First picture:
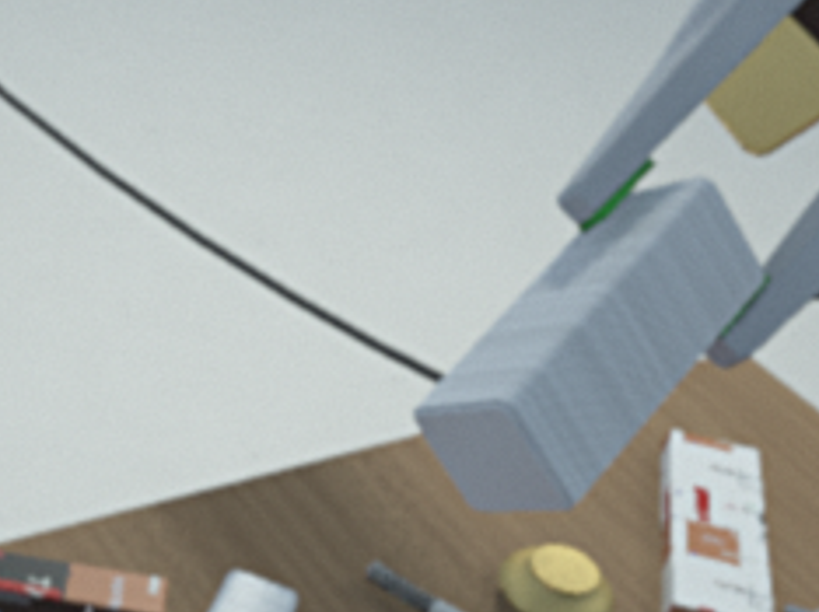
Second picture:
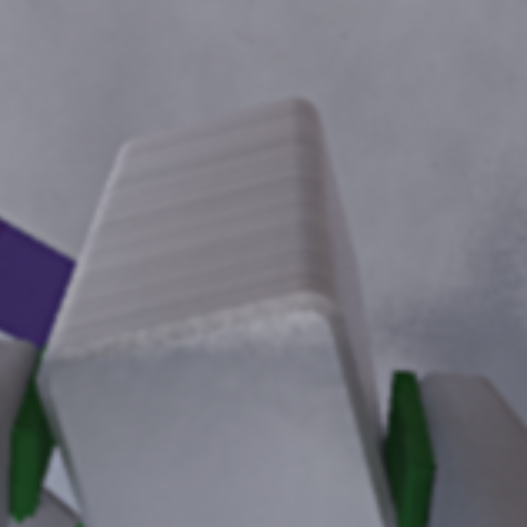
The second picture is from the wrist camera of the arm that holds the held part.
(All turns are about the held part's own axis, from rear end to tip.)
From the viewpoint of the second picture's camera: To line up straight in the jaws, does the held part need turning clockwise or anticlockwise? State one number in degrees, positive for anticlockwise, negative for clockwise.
-19

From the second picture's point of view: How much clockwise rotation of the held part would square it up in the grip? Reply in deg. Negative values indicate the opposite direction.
+19

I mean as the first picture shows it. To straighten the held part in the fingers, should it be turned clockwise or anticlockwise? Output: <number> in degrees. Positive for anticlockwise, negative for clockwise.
+19

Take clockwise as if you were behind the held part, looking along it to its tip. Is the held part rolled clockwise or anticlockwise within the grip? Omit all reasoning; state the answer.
anticlockwise
